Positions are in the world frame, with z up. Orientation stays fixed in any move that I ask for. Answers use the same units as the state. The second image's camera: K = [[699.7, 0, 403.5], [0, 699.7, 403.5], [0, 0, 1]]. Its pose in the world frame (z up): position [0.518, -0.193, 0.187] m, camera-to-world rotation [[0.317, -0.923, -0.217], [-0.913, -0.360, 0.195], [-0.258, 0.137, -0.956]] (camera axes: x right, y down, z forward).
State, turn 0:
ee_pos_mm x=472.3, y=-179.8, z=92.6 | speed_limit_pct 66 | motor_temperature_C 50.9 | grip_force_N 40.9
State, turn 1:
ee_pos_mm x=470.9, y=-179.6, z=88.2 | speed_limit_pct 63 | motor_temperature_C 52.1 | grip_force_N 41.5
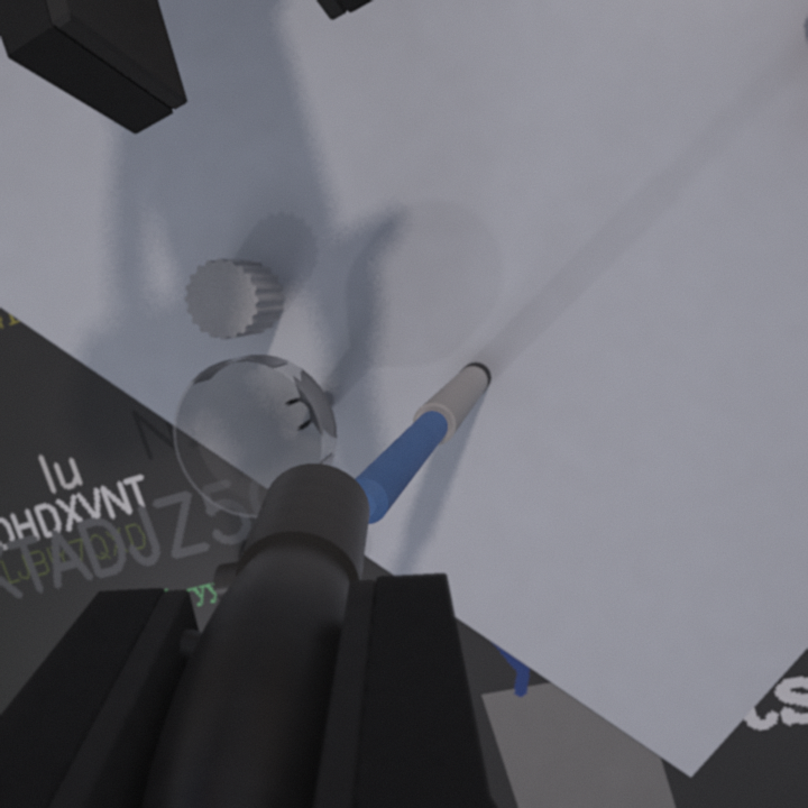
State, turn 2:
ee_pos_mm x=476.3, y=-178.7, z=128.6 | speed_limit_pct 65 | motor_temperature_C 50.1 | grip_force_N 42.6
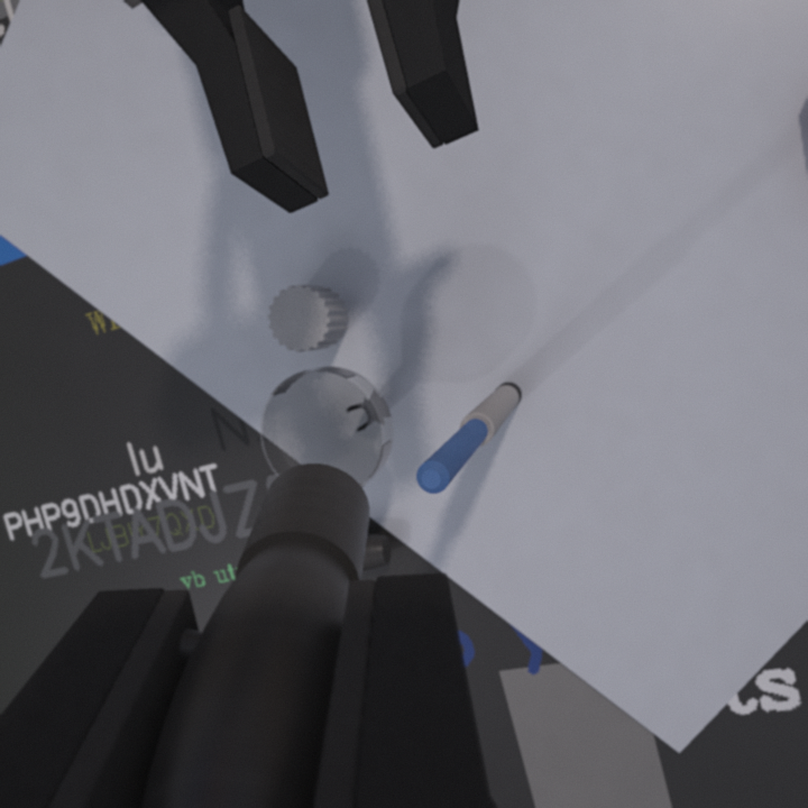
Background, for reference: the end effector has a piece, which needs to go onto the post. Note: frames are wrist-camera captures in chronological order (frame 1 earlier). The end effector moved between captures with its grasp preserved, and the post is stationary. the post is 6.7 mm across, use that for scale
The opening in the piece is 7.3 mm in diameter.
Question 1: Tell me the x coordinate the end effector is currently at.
476.3

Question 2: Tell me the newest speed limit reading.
65%

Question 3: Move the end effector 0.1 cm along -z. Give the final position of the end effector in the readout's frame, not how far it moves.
x=476.3, y=-178.7, z=127.6
